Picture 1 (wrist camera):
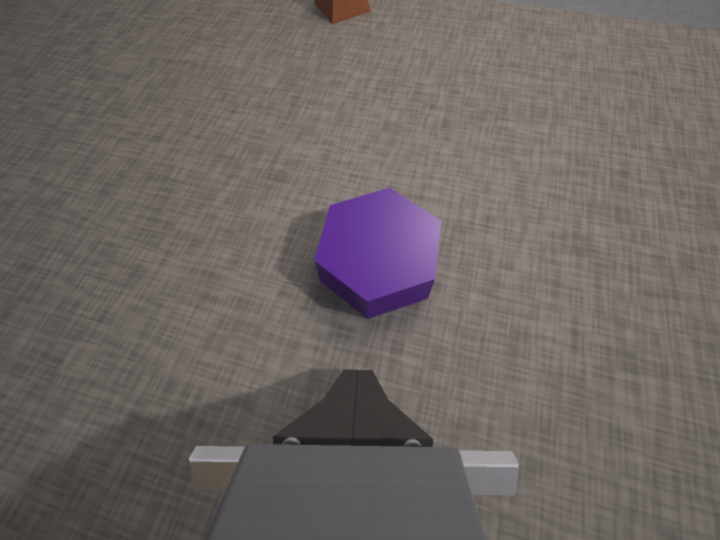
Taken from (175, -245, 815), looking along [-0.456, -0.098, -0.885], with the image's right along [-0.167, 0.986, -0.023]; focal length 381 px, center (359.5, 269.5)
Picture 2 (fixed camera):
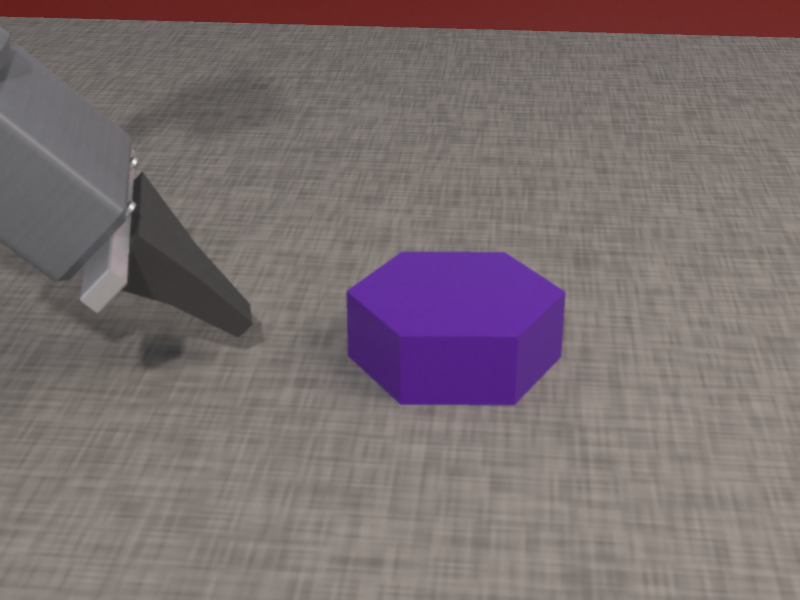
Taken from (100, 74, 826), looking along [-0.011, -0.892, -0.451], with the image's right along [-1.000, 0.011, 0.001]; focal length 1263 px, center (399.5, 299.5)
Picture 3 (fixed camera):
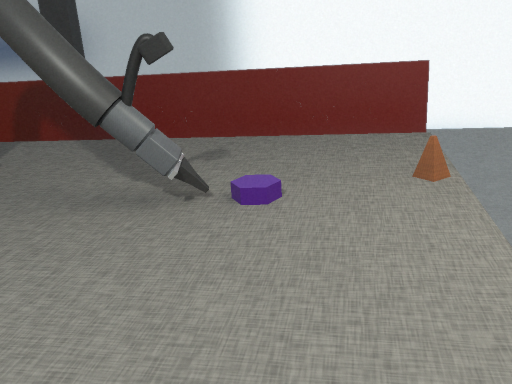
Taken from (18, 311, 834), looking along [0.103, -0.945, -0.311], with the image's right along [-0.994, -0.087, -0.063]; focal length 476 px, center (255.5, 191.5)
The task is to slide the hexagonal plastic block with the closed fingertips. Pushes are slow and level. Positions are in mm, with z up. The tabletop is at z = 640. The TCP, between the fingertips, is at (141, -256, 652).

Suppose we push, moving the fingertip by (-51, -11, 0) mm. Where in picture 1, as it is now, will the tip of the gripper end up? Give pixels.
(353, 266)

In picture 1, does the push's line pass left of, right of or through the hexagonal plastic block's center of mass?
Left of it

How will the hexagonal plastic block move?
It slides, and turns clockwise by about 10° (seen from above).
